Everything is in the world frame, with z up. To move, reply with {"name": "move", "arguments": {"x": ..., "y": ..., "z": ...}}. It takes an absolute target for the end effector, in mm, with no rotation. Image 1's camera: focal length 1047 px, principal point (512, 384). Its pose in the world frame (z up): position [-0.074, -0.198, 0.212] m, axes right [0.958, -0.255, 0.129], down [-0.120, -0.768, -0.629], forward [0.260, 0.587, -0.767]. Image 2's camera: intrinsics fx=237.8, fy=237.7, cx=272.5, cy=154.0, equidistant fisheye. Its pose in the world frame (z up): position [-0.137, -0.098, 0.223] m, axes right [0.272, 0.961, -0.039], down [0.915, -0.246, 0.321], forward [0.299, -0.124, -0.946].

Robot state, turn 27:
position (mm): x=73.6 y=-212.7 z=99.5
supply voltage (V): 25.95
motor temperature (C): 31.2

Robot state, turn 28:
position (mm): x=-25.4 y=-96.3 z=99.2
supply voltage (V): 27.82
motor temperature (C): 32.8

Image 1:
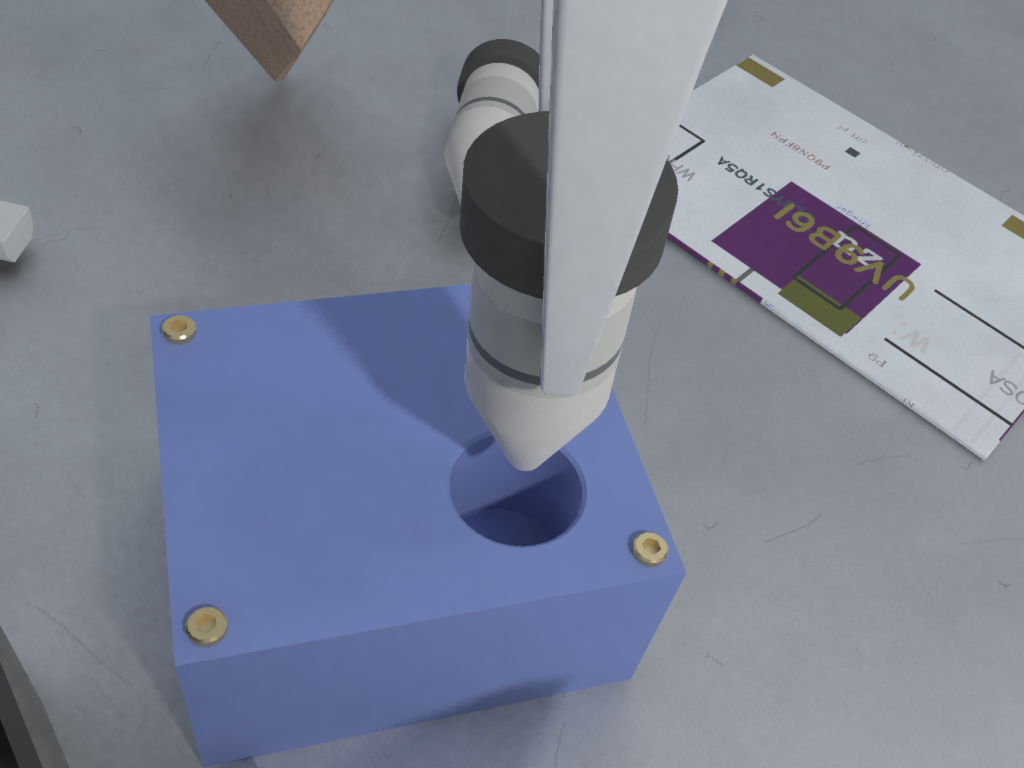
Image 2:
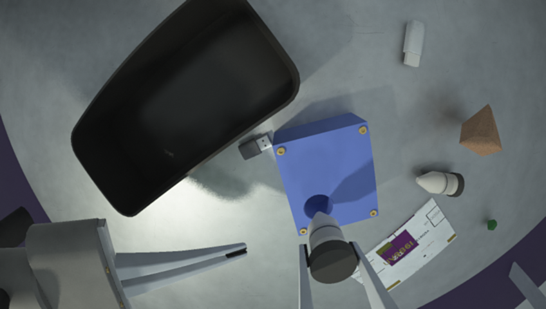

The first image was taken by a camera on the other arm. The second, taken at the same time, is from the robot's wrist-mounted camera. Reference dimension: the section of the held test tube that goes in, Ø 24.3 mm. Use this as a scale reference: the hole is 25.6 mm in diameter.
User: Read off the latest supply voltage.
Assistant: 27.82 V
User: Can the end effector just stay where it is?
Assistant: {"name": "move", "arguments": {"x": -25.4, "y": -96.3, "z": 99.2}}
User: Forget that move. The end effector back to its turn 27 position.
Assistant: {"name": "move", "arguments": {"x": 73.6, "y": -212.7, "z": 99.5}}
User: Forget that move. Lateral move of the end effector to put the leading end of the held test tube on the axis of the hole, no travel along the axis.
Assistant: {"name": "move", "arguments": {"x": -25.0, "y": -95.0, "z": 99.2}}
